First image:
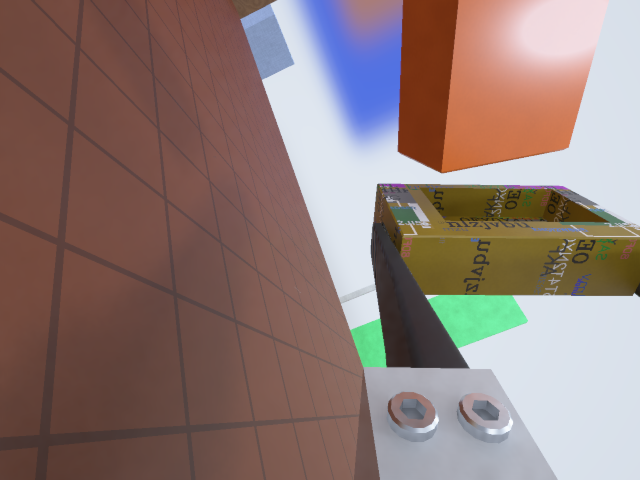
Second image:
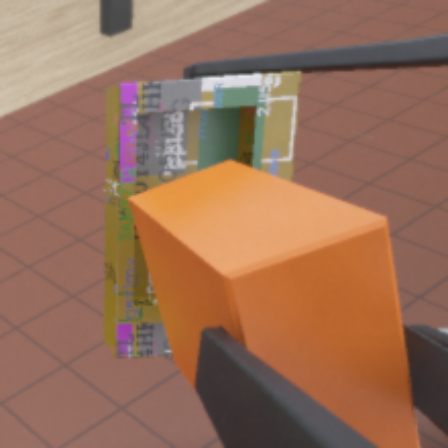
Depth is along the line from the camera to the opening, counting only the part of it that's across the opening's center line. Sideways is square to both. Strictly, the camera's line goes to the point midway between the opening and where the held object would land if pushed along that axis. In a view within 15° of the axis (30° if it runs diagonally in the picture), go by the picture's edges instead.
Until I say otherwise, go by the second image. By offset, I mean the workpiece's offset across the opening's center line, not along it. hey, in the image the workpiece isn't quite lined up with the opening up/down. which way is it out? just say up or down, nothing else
down

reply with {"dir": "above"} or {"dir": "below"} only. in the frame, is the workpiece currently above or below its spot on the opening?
{"dir": "below"}

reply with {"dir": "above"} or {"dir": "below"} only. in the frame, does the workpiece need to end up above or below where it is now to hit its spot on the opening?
{"dir": "above"}

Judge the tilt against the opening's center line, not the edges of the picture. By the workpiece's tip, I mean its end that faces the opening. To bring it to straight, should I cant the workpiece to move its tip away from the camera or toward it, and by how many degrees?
Tip away from the camera, 4°

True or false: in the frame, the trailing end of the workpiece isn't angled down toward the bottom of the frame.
False

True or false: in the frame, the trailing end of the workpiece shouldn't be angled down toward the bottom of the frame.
True

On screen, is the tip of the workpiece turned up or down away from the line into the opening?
up

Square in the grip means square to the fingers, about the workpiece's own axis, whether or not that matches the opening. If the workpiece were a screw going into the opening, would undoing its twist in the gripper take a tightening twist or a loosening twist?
It would take a tightening twist of 20 degrees.

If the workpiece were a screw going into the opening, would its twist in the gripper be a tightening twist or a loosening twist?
It would be a loosening twist of 20 degrees.

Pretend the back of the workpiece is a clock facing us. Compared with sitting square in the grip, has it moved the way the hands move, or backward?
It has moved backward, 20°.

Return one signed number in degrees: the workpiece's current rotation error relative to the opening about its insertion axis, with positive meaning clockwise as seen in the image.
-17

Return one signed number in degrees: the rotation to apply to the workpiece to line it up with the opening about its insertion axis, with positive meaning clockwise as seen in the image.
17

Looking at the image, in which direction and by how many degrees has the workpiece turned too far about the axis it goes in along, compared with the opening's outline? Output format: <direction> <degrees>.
counterclockwise 17
